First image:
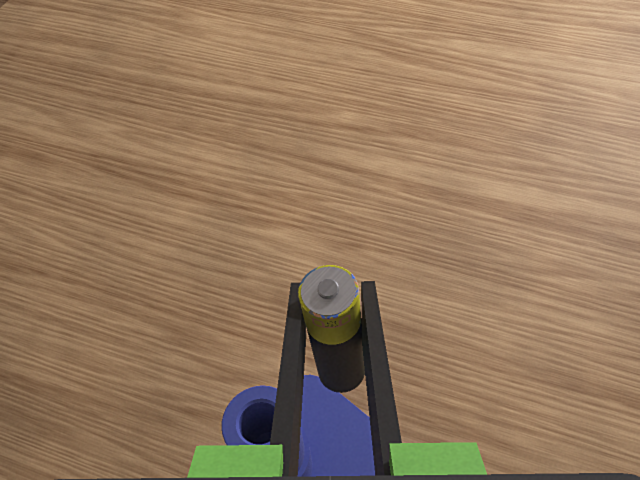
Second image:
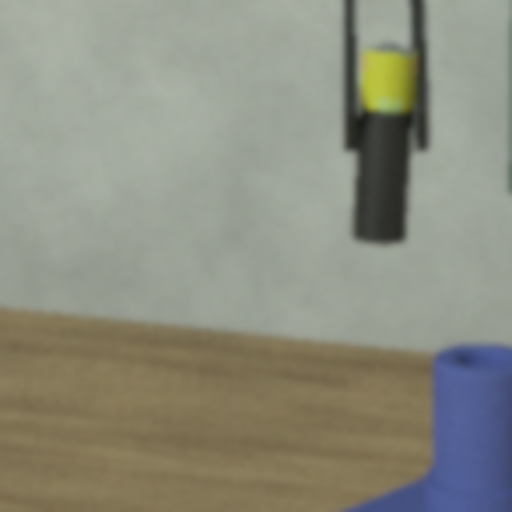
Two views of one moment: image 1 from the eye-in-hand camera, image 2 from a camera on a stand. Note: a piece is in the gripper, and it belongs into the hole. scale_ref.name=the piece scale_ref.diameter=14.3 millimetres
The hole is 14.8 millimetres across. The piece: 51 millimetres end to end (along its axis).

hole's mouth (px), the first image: (259, 422)
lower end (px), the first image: (341, 370)
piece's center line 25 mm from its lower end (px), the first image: (335, 335)
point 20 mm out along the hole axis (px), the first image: (252, 400)
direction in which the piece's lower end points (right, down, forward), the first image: [0.09, 0.55, 0.83]
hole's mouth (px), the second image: (483, 357)
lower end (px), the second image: (378, 239)
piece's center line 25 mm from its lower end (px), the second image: (384, 145)
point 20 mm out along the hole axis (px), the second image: (484, 285)
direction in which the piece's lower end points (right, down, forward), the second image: [-0.07, 0.97, 0.21]
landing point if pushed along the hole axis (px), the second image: (377, 361)
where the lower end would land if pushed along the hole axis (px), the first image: (342, 409)

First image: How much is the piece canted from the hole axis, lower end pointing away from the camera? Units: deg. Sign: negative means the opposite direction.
2

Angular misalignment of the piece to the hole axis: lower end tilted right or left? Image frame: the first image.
right

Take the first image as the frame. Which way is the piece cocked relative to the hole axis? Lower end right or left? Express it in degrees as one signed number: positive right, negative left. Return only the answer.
3

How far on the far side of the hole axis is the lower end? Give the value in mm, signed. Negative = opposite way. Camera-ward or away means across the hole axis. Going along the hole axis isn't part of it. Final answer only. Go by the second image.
-4.9

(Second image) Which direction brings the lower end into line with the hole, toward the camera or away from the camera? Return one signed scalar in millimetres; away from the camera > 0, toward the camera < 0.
4.9
